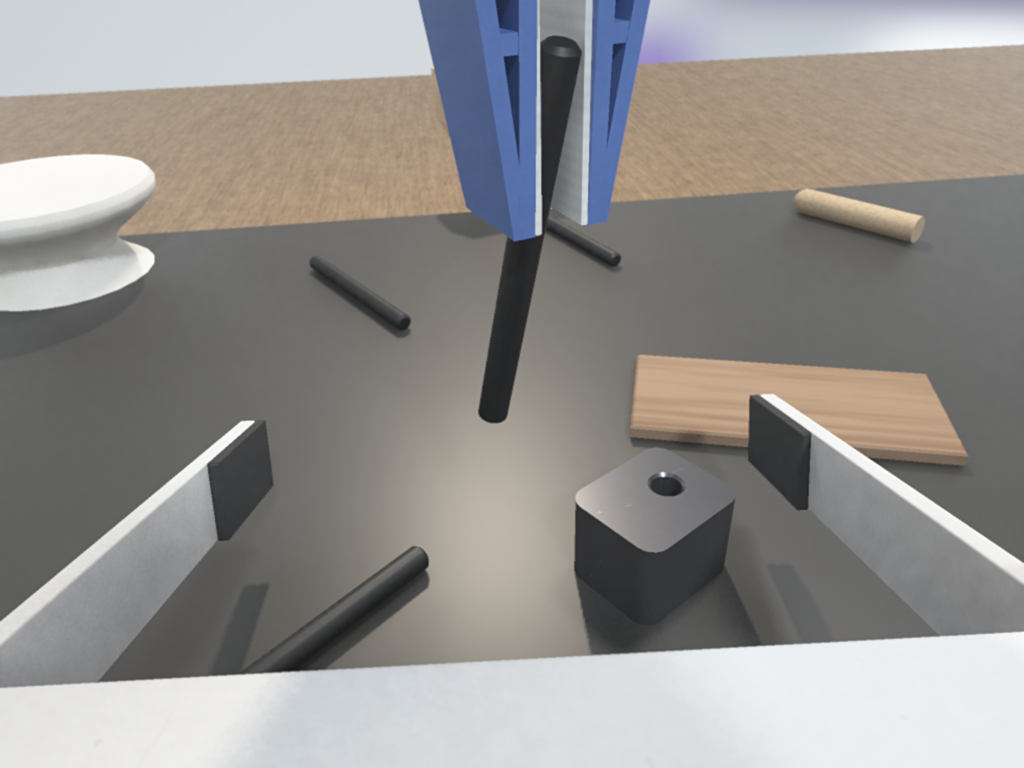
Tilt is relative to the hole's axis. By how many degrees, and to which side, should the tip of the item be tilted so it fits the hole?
11.0° to the right
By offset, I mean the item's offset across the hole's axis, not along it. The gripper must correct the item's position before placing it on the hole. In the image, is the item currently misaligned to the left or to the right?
To the left
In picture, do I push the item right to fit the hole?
Yes
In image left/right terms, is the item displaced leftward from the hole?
Yes
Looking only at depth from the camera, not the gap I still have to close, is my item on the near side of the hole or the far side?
It's on the near side.
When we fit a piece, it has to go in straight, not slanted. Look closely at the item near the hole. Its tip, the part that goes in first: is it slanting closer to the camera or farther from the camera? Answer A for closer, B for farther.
B
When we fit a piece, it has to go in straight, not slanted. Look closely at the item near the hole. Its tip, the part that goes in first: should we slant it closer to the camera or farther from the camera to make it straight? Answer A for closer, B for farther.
A
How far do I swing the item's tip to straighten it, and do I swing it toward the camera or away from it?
10.7°, toward the camera
